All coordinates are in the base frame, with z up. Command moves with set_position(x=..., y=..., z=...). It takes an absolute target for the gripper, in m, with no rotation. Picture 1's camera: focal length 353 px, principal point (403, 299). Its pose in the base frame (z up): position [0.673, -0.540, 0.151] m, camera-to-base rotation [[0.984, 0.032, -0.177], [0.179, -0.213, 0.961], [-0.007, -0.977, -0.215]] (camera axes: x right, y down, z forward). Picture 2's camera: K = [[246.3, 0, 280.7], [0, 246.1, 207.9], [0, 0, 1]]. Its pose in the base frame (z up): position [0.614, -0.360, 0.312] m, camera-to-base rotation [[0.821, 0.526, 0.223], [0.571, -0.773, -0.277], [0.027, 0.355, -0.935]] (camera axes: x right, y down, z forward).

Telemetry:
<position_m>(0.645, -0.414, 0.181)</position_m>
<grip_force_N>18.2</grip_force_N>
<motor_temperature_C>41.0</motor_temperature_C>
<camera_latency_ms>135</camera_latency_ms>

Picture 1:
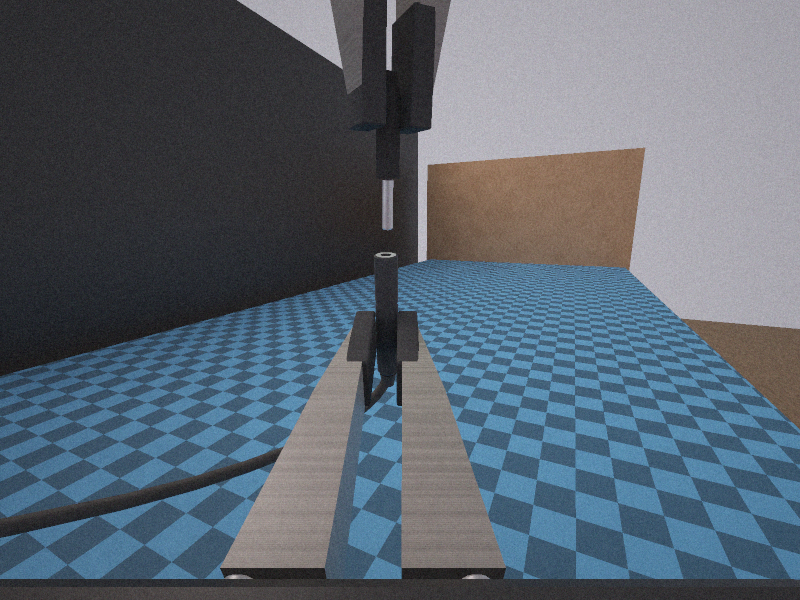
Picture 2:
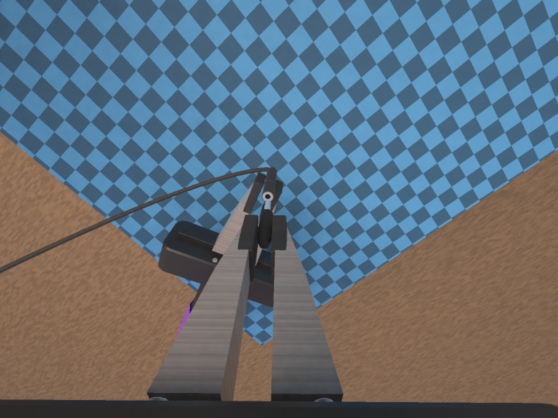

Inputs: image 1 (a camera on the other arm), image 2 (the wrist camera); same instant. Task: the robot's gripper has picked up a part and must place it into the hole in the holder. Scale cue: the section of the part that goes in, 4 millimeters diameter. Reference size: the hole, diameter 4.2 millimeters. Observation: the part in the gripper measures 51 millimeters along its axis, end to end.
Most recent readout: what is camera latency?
135 ms
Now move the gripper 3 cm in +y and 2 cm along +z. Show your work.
Now at (0.645, -0.414, 0.181)
Move by (0.000, 0.030, 0.020)
x: 0.645 + 0.000 = 0.645
y: -0.414 + 0.030 = -0.384
z: 0.181 + 0.020 = 0.201
So: set_position(x=0.645, y=-0.384, z=0.201)
